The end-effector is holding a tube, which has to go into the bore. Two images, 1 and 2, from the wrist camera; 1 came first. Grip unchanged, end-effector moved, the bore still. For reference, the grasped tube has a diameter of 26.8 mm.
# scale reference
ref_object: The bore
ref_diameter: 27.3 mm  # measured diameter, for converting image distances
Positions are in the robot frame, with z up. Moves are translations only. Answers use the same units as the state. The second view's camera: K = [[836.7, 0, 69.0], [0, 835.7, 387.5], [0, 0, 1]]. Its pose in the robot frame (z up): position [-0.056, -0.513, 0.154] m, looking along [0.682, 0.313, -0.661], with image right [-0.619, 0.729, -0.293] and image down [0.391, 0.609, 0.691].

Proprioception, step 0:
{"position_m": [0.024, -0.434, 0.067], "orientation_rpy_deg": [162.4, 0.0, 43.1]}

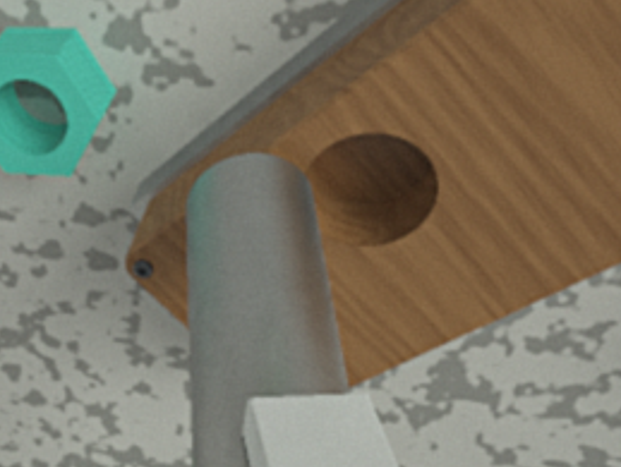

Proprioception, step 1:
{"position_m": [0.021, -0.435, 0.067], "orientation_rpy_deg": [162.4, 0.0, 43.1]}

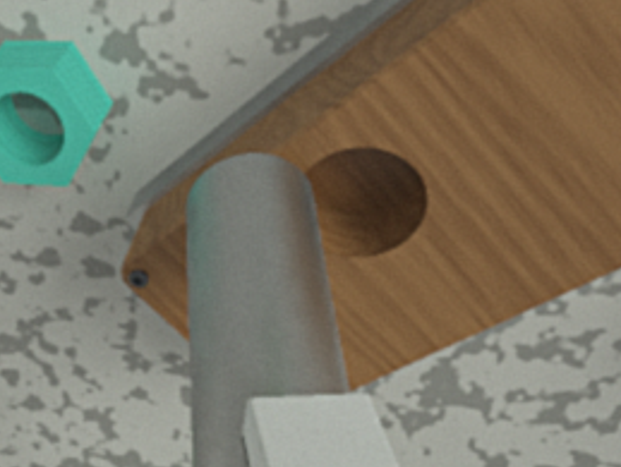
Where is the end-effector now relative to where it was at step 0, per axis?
[-0.003, -0.001, 0.000]
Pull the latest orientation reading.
[162.4, 0.0, 43.1]
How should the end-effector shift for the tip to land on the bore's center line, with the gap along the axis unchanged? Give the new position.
[0.006, -0.419, 0.067]
